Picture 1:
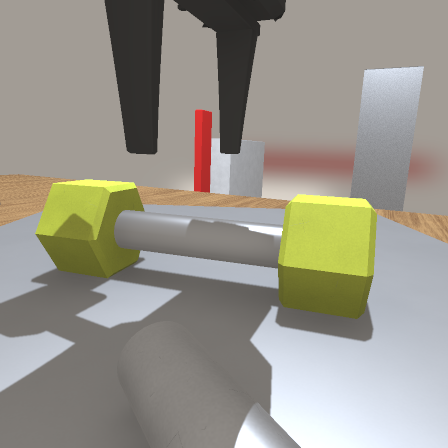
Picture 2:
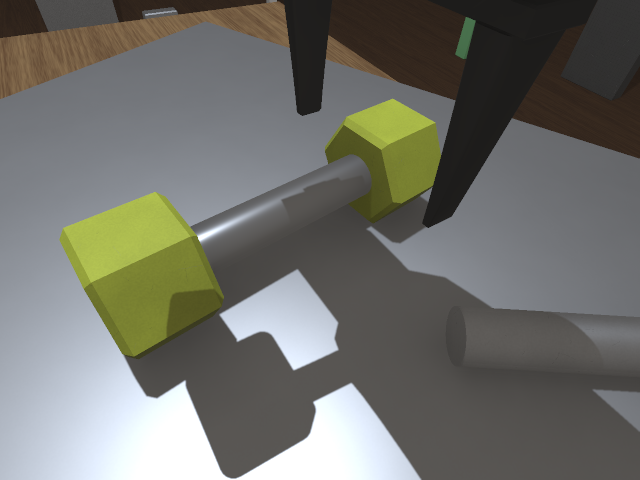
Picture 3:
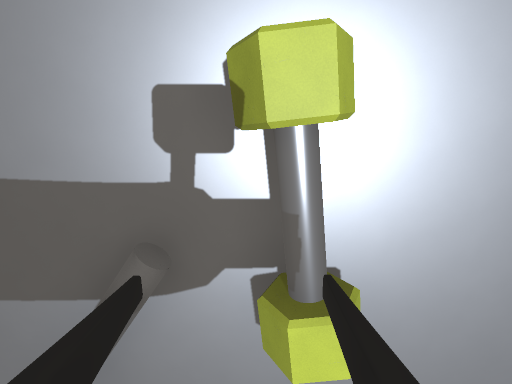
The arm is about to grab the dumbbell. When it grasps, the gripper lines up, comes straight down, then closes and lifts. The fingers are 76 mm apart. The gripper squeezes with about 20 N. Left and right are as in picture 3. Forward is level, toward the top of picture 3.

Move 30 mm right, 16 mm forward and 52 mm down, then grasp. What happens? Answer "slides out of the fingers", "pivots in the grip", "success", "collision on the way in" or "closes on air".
success

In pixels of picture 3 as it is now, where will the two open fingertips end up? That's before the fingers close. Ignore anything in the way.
(224, 212) and (354, 211)

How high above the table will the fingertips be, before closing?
24 mm

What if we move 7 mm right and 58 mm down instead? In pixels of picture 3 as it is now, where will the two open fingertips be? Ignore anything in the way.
(188, 234) and (312, 233)

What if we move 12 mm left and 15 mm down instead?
(128, 268) and (290, 267)
